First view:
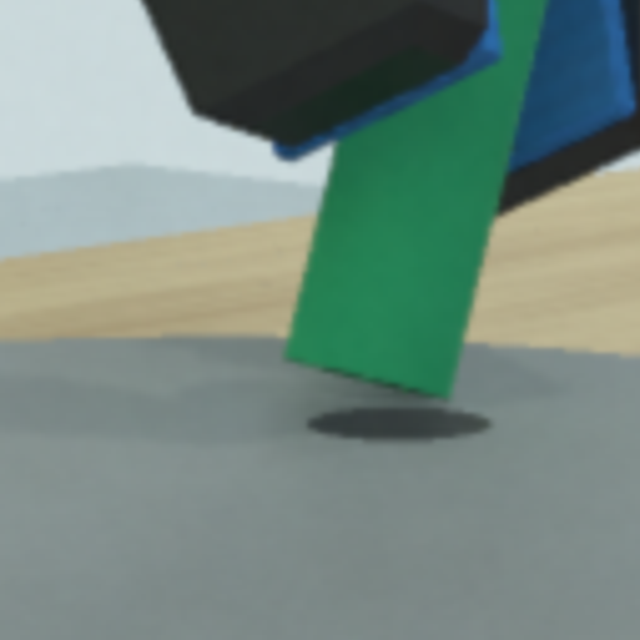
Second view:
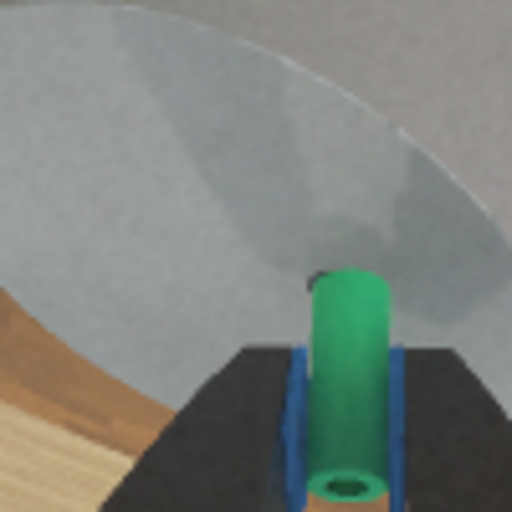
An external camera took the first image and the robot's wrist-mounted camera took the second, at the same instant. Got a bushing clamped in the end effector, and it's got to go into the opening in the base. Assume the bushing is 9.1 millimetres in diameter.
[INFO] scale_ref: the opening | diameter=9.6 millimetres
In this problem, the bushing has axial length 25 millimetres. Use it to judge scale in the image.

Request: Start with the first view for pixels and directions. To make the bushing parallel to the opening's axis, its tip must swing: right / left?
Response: right

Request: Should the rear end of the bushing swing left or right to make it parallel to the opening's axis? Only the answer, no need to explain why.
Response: left

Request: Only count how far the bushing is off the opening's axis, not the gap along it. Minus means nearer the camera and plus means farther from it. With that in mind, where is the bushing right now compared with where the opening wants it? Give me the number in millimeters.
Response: +4.2 mm

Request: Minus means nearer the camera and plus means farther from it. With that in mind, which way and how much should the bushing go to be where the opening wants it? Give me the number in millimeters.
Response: -4.2 mm

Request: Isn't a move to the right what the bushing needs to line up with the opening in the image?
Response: Yes

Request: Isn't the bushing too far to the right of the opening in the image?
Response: No

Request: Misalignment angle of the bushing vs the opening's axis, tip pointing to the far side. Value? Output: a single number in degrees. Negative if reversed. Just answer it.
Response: -12.4
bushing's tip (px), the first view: (366, 379)
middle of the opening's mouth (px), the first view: (399, 423)
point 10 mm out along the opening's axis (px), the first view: (397, 231)
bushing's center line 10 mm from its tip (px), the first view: (411, 195)
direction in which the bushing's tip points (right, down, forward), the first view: [-0.24, 0.97, 0.01]
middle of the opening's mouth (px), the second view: (343, 296)
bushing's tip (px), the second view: (352, 291)
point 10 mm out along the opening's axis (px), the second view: (314, 363)
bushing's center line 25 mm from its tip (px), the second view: (346, 487)
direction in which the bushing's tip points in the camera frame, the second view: [0.00, -0.74, 0.68]
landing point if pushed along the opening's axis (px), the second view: (356, 280)
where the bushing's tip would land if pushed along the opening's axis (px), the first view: (367, 409)
